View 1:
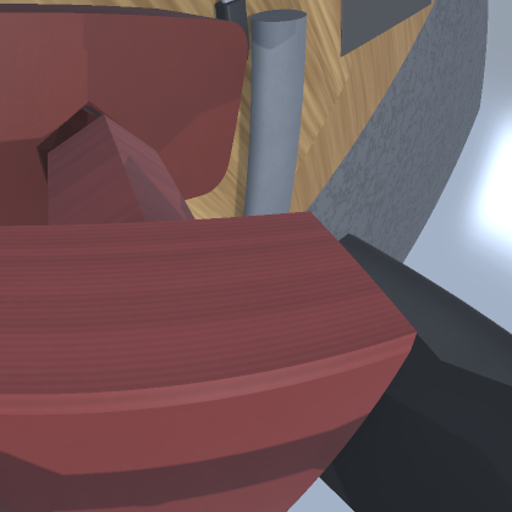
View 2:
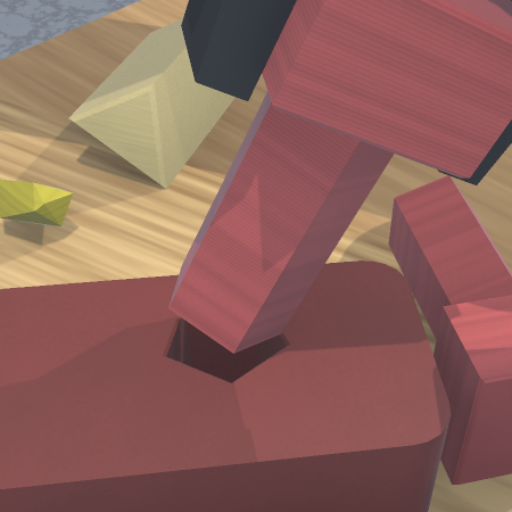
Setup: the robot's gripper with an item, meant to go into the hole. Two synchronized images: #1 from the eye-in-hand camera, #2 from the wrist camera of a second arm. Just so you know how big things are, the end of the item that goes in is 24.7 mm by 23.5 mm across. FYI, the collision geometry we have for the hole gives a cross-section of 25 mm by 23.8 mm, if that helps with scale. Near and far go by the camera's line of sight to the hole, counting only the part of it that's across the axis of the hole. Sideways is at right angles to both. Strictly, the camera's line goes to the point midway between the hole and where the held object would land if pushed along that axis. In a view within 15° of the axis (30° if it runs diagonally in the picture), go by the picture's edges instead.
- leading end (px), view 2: [223, 307]
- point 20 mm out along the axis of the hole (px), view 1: [134, 190]
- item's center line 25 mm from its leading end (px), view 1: [118, 227]
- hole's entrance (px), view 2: [225, 335]
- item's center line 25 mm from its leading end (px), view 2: [277, 211]
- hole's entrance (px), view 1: [85, 156]
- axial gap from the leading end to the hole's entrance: 7.7 mm
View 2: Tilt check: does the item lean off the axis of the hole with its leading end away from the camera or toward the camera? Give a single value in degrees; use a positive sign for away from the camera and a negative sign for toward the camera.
-2
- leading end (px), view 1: [102, 168]
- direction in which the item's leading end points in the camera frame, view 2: [-0.47, 0.62, 0.63]
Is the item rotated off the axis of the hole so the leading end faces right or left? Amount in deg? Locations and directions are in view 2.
left, 26 deg
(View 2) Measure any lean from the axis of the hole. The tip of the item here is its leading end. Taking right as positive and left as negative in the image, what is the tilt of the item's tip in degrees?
-26°
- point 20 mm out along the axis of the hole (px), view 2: [220, 260]
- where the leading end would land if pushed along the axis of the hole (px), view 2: [225, 335]
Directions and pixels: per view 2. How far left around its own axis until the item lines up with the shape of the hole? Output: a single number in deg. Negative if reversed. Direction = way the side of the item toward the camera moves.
3
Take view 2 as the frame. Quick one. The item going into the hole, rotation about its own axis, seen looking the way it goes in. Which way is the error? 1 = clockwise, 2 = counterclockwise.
2
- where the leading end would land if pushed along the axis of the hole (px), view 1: [84, 156]
